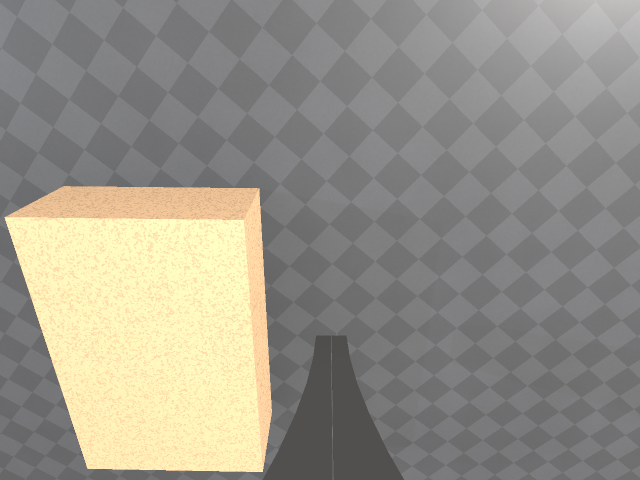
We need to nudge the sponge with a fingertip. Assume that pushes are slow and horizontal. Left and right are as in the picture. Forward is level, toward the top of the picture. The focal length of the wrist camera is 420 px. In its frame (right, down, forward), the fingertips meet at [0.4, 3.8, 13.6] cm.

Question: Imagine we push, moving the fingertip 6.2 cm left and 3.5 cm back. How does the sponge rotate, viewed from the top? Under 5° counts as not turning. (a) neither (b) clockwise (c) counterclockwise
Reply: b
